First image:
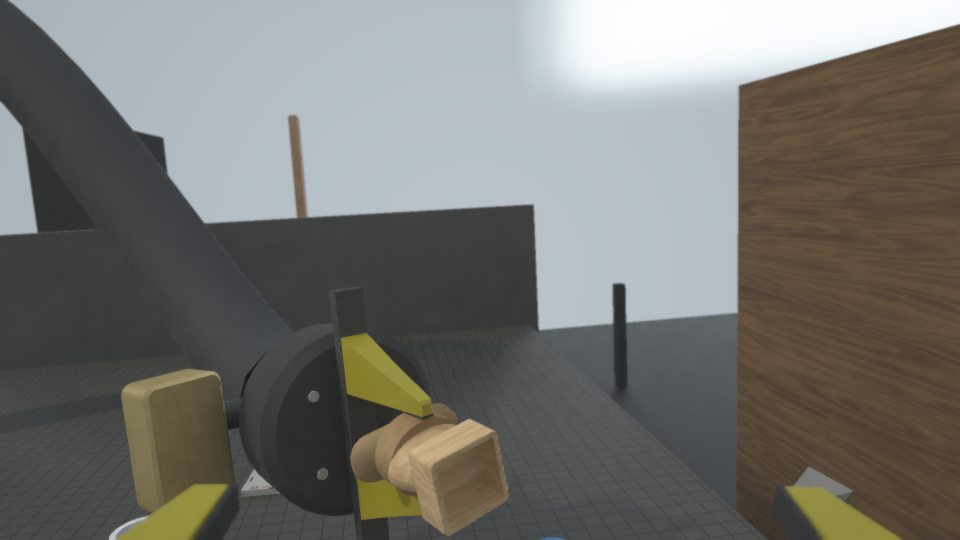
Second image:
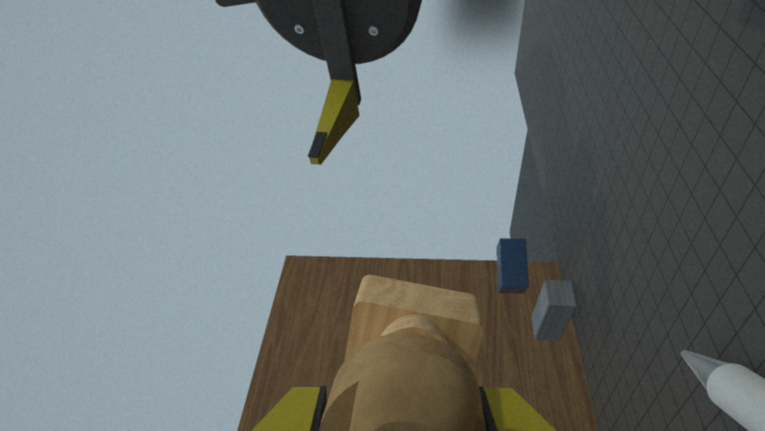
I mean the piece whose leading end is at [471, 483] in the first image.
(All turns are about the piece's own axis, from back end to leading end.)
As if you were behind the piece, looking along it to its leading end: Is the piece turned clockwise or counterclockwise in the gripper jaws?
clockwise

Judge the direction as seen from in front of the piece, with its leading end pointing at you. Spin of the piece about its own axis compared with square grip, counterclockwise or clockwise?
counterclockwise

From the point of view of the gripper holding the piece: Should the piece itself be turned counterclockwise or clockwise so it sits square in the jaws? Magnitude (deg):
10 degrees counterclockwise

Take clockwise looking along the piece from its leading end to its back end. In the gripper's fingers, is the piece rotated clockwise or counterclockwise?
counterclockwise
